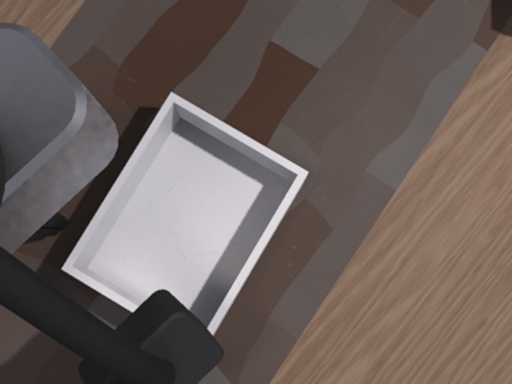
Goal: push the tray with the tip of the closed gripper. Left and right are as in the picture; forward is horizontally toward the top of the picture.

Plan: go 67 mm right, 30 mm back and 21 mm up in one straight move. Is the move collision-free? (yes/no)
no
